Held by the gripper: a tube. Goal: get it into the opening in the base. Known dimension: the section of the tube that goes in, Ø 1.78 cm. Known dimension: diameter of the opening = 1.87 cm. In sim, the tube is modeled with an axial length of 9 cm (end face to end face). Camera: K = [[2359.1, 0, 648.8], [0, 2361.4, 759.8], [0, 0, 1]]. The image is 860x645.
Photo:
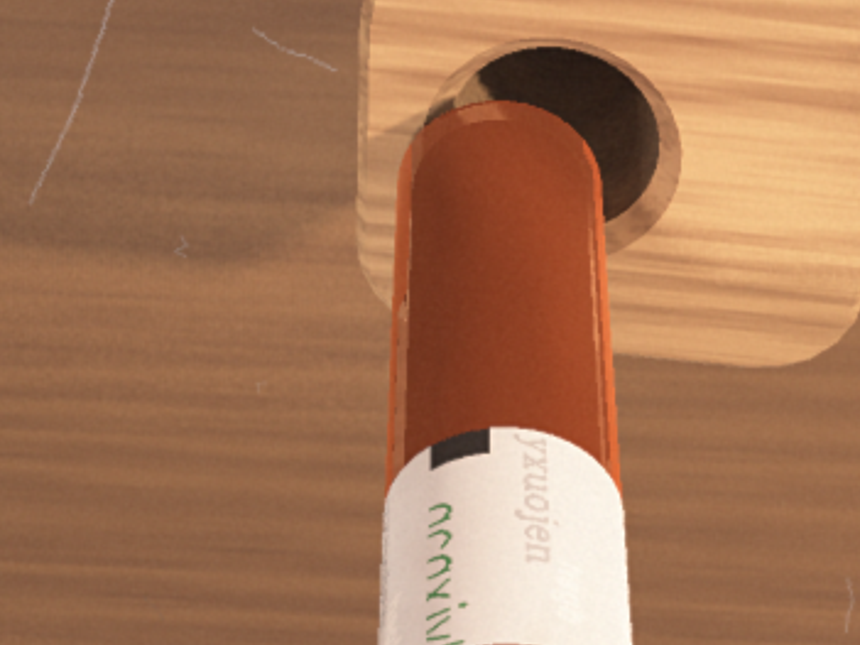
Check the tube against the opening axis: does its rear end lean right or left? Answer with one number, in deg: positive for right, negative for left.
+5
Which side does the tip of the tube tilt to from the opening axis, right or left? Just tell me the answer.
Left
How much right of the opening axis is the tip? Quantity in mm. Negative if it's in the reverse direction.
-4
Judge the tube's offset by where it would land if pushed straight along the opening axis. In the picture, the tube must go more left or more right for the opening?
More right
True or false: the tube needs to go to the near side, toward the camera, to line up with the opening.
True
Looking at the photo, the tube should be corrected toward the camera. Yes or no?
Yes
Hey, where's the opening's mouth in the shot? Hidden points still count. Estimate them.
(551, 155)
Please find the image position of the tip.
(499, 184)
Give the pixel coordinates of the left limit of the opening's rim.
(445, 140)
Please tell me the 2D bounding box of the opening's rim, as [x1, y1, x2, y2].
[445, 58, 659, 245]
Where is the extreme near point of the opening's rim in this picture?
(564, 60)
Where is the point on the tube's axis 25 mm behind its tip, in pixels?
(501, 361)
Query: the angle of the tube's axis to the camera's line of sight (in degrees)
34
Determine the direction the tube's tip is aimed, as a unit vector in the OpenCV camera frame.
[-0.05, -0.73, 0.68]
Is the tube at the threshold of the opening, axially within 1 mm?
Yes
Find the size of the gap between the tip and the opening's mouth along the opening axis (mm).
1
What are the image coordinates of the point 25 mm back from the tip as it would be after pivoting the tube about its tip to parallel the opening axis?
(475, 360)
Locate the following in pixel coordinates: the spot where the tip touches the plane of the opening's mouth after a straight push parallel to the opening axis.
(500, 178)
